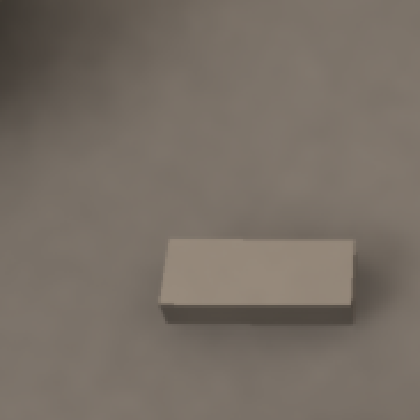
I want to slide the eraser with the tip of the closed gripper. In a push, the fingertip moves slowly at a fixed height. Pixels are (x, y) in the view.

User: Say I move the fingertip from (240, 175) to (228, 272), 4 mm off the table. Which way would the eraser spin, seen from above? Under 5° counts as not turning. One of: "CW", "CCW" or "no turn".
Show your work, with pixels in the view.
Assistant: In the view, it goes mostly down.
The center of mass is at (261, 281).
The push's line passes left of the center of mass.
Pushing down, left of the center of mass, turns it counterclockwise.
Answer: CCW
